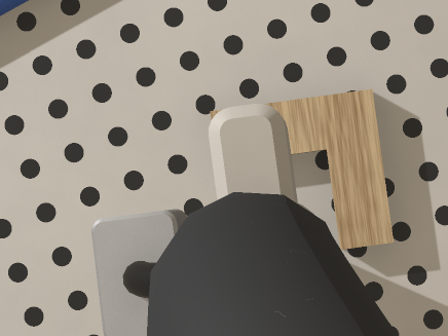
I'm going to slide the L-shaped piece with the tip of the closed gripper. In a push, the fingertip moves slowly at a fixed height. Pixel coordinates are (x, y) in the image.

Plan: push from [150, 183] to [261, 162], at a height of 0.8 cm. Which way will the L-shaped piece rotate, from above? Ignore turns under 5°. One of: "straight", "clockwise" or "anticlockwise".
straight
